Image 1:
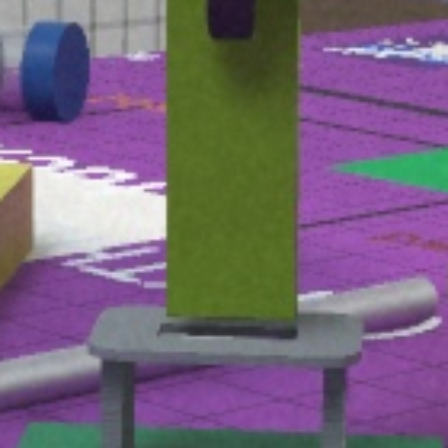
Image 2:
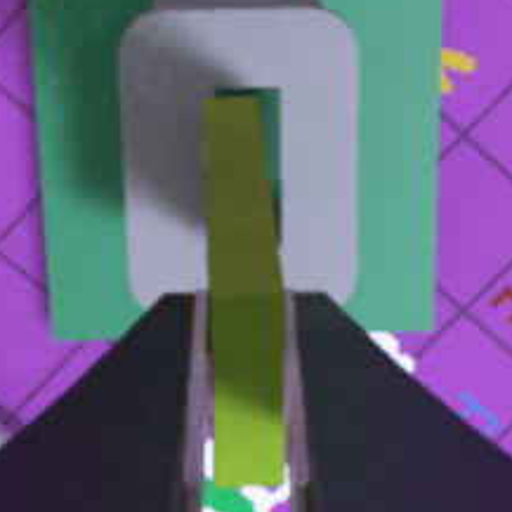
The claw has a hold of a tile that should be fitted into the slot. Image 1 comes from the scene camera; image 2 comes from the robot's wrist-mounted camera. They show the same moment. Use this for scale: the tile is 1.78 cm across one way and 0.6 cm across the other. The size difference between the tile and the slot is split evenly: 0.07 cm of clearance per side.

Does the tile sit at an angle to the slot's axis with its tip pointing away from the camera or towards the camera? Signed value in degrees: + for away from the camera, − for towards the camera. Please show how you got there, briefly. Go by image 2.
Tip at (231, 172)
50 mm back along its center line: (247, 376)
If it were straight, that would be at (235, 367)
The difference has a component of 9.1 px away from the camera
At about 10.86 px/mm, that's 9.1 / 10.86 = 0.8 mm
Its tail end leans asin(0.8 / 50) = 1° that way, so its tip points towards the camera
Answer: -1
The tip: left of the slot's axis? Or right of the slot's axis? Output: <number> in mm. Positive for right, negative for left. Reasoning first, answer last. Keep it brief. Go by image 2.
Tip at (231, 172), slot at (248, 168)
Gap along the axis ≈ 2.2 mm
Pushed straight in, it lands at (231, 165)
Its miss has a component of 17.3 px left
Scale that way ≈ 8.74 px/mm
Offset = 17.3 / 8.74 = 2.0 mm
Answer: -2.0
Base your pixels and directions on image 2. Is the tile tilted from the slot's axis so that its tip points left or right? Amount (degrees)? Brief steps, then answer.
Tip at (231, 172)
50 mm back along its center line: (247, 376)
If it were straight, that would be at (235, 367)
The difference has a component of 11.5 px right
At about 12.06 px/mm, that's 11.5 / 12.06 = 1.0 mm
Its tail end leans asin(1.0 / 50) = 1° that way, so its tip points left
Answer: Left, 1 degree
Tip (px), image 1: (232, 313)
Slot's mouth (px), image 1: (228, 332)
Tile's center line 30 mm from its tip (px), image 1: (233, 98)
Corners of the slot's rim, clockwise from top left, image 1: (161, 323), (298, 328), (296, 340), (156, 335)
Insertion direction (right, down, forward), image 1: [-0.02, 0.96, 0.29]
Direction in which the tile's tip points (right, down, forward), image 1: [0.00, 0.95, 0.31]
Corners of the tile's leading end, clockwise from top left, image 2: (203, 97), (257, 96), (258, 244), (206, 245)
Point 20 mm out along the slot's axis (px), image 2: (252, 231)
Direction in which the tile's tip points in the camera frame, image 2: [-0.06, -0.37, 0.93]
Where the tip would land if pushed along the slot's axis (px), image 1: (231, 328)
